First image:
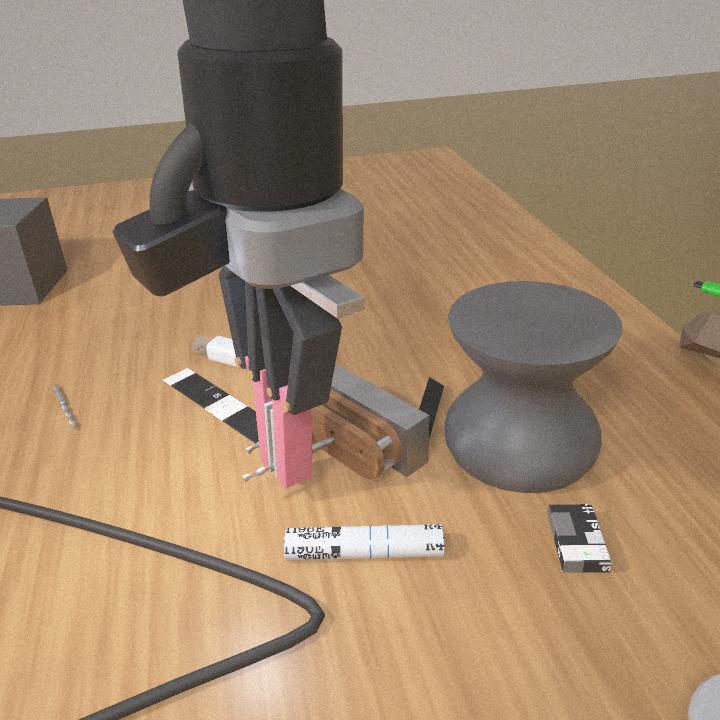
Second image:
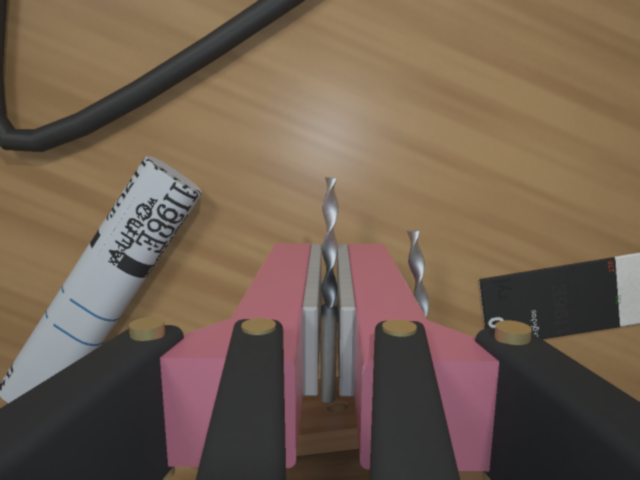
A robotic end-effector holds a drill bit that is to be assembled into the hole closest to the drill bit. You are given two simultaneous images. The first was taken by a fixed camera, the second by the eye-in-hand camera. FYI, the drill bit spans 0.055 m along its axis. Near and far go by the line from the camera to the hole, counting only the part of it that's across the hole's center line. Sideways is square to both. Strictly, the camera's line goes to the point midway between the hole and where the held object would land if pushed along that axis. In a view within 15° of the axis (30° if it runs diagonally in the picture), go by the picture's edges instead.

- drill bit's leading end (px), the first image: (333, 439)
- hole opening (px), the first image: (333, 435)
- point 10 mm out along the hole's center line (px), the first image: (319, 443)
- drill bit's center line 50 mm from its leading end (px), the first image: (251, 475)
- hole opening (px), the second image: (337, 406)
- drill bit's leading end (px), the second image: (327, 400)
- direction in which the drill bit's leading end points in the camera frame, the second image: [-0.01, 0.98, 0.20]
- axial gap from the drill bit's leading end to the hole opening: 2 mm
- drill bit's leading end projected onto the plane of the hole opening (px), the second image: (328, 406)
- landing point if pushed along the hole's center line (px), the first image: (335, 437)
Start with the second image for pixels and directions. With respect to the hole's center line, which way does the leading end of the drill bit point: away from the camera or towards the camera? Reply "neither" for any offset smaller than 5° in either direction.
neither
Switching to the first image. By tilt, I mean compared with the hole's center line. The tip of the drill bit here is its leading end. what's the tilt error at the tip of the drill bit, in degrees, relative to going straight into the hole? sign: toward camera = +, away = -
+6°
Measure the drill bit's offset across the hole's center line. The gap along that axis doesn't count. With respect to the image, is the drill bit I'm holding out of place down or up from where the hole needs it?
down
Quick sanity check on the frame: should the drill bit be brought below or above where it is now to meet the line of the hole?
Above
